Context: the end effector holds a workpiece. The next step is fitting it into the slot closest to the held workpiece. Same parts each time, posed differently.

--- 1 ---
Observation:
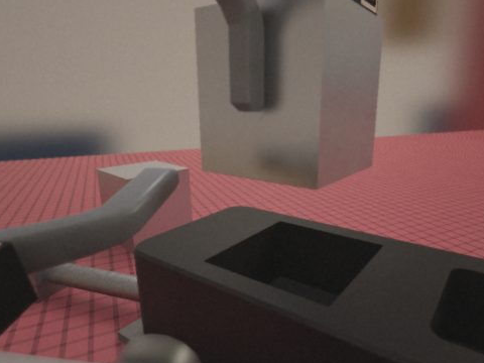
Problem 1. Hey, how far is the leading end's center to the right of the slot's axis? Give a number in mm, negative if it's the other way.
-2.6

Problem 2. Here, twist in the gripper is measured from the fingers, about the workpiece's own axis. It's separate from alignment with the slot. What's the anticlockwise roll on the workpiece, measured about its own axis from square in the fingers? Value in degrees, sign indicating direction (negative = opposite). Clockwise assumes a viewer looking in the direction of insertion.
0

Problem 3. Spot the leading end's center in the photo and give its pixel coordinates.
[291, 168]

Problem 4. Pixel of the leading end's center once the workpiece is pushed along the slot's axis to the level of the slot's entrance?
[290, 250]

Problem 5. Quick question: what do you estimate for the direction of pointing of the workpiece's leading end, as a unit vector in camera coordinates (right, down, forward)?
[-0.01, 0.97, 0.25]

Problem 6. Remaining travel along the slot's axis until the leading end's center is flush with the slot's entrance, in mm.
26.9 mm

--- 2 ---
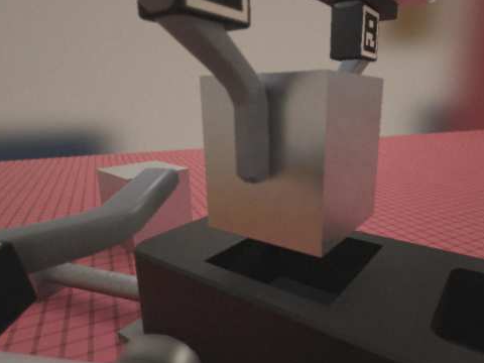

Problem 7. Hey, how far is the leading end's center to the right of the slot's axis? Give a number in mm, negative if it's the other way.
-1.1

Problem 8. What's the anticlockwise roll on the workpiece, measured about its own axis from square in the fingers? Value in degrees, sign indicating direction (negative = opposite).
0

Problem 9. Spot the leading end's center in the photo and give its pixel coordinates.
[295, 220]

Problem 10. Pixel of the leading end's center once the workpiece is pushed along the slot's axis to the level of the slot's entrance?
[294, 252]

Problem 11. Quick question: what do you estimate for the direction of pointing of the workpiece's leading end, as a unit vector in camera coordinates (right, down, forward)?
[0.00, 0.97, 0.26]

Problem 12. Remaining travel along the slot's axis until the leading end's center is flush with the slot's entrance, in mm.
10.7 mm

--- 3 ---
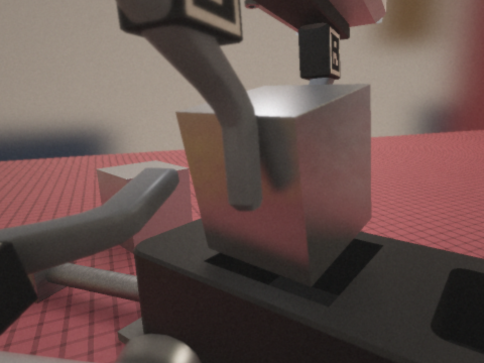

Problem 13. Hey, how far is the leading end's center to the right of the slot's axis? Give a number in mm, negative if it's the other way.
-2.1

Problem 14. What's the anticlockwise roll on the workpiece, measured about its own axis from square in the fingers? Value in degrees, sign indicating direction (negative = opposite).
-15

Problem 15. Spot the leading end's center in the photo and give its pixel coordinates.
[291, 233]

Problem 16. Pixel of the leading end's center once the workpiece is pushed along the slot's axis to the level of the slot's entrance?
[291, 250]

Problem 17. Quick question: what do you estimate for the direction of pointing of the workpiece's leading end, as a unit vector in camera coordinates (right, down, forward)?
[0.11, 0.90, 0.41]

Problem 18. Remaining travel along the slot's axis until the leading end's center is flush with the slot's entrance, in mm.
6.1 mm

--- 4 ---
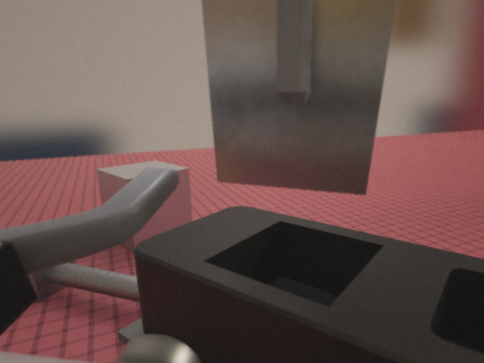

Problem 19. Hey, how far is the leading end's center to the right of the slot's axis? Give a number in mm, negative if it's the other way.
-0.5

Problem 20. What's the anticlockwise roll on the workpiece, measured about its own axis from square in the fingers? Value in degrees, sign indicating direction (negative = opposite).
0

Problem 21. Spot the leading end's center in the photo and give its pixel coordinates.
[298, 158]

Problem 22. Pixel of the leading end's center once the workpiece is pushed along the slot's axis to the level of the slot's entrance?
[296, 252]

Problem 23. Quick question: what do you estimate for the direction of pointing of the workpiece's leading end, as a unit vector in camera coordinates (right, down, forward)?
[-0.01, 0.87, 0.49]

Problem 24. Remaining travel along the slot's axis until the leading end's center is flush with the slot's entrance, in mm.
30.2 mm

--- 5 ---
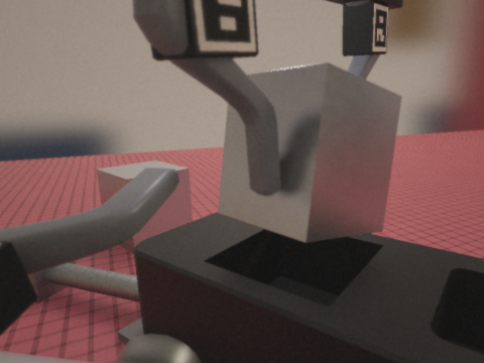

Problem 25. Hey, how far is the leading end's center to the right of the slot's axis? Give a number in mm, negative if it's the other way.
+0.5

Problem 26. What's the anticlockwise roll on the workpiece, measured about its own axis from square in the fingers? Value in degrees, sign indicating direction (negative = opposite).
-12

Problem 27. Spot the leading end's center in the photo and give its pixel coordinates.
[300, 222]

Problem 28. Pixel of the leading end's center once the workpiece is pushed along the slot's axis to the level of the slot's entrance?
[299, 249]

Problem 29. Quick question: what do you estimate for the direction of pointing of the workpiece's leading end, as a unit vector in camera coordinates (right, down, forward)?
[-0.11, 0.99, 0.09]

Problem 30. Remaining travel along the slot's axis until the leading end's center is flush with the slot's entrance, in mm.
9.4 mm

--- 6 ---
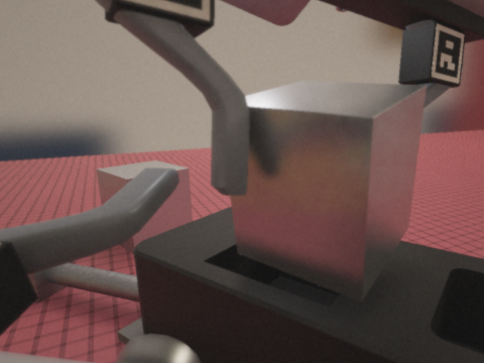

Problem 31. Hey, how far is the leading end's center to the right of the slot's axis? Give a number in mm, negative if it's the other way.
+8.5

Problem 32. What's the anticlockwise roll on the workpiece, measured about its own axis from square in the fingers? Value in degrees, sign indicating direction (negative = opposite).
+23

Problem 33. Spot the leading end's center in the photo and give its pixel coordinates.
[326, 240]

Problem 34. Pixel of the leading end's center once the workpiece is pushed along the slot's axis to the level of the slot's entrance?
[325, 260]

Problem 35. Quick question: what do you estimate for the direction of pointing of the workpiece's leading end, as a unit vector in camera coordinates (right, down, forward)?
[0.05, 0.90, 0.43]

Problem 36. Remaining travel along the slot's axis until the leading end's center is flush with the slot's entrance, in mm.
6.8 mm

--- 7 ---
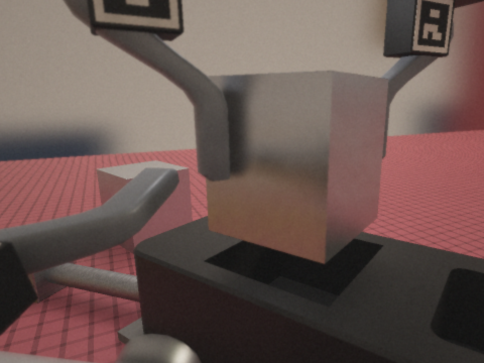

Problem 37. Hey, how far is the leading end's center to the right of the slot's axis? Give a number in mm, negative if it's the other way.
-0.5

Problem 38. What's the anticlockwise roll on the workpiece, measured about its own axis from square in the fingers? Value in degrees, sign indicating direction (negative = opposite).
+28

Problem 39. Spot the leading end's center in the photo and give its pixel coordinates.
[297, 224]

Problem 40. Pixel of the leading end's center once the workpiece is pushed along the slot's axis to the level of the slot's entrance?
[296, 255]

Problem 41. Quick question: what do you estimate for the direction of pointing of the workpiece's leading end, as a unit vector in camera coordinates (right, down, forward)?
[0.00, 0.96, 0.26]

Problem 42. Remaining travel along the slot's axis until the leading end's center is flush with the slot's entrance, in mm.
10.4 mm

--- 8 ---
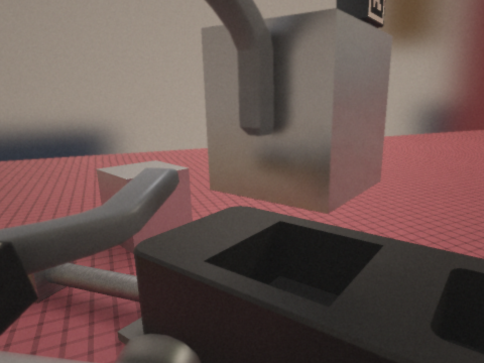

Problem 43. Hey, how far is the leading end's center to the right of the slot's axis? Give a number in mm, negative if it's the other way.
0.0

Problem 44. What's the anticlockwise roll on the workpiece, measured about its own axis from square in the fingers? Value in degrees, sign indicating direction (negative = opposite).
0

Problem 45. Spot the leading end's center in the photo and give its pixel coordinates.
[299, 185]

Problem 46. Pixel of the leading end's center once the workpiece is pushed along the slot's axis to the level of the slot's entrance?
[298, 252]

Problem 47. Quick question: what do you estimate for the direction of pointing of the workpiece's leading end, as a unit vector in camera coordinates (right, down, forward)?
[0.00, 0.96, 0.27]

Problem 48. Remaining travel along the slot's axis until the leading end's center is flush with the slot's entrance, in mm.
22.1 mm
